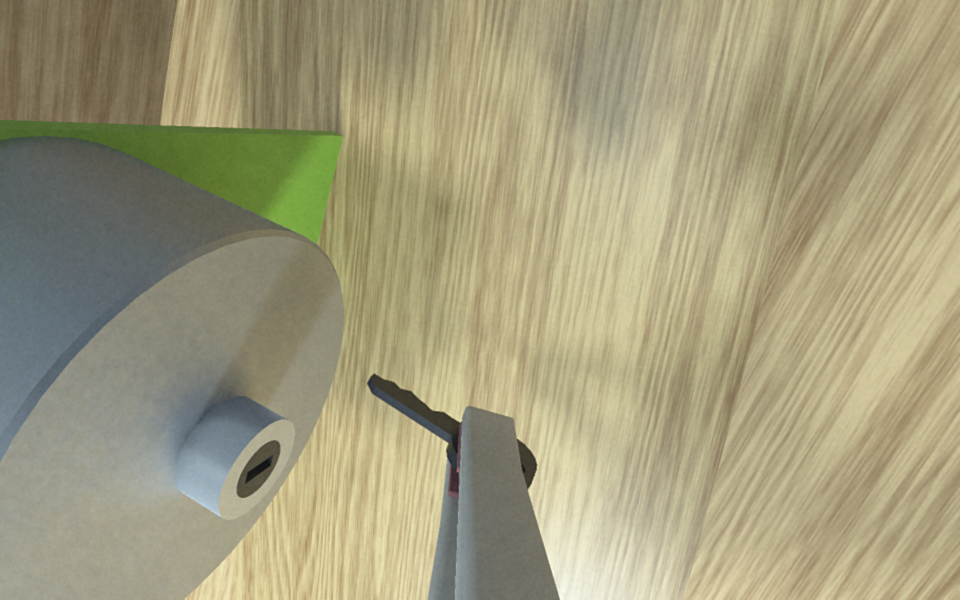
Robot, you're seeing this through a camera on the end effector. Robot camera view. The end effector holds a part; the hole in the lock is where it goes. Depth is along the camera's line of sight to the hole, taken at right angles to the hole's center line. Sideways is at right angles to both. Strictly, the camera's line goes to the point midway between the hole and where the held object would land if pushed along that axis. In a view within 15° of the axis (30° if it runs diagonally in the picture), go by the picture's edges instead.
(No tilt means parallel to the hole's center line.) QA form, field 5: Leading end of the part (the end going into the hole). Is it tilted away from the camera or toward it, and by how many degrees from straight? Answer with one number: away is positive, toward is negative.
-9.6°
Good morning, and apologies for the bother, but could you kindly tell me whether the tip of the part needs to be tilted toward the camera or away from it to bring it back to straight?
Away
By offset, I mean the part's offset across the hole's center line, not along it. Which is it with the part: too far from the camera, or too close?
Too far from the camera, 26.0 mm.
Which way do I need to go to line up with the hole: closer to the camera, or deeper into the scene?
Closer to the camera.
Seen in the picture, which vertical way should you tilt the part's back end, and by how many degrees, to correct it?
Up, 4.4°
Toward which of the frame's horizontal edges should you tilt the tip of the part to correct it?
Toward the bottom edge
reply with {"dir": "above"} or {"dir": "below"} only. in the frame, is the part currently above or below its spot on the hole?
{"dir": "above"}
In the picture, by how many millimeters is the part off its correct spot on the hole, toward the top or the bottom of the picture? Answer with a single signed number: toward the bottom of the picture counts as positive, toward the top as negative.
-30.5 mm
